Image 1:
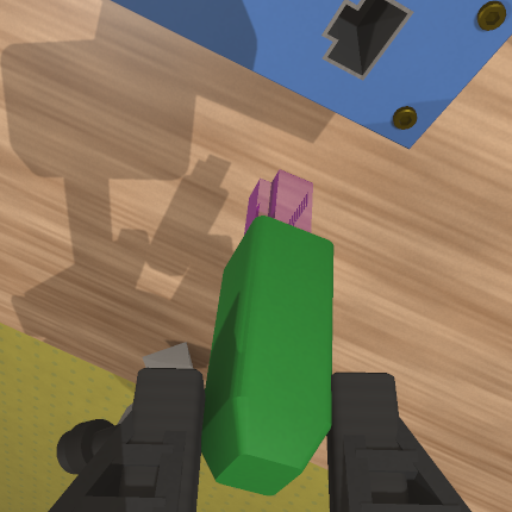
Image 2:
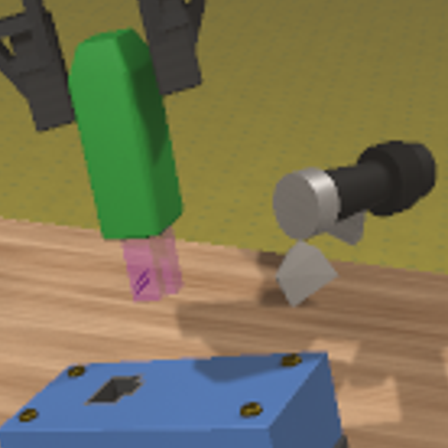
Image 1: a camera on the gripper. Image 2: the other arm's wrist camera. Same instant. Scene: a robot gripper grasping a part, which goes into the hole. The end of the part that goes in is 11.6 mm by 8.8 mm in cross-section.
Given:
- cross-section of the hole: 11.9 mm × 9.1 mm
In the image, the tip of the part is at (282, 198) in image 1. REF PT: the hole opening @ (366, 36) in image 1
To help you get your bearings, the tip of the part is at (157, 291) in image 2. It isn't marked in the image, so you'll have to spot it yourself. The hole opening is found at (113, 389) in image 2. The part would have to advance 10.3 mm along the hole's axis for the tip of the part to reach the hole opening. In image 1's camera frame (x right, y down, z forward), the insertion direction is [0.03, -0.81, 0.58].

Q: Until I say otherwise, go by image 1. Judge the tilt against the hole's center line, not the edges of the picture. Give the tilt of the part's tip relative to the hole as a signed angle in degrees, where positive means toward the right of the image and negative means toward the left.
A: +3°

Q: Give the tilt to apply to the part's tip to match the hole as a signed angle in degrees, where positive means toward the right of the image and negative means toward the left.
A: -3°

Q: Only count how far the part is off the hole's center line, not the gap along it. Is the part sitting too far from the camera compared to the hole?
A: Yes

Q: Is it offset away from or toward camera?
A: Away

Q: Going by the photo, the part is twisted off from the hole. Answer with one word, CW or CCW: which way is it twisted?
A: CCW

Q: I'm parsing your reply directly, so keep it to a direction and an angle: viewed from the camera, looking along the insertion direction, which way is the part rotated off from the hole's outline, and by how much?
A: counterclockwise 4°

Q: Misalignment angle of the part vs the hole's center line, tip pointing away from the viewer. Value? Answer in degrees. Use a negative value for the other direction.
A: +2

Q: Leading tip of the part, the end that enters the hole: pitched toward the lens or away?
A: Away
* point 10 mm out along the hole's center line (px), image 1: (371, 72)
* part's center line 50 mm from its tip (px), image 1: (260, 445)
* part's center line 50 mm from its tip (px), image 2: (110, 59)
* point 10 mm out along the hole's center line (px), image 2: (100, 346)
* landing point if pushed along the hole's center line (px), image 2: (168, 334)
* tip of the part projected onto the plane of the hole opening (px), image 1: (282, 160)
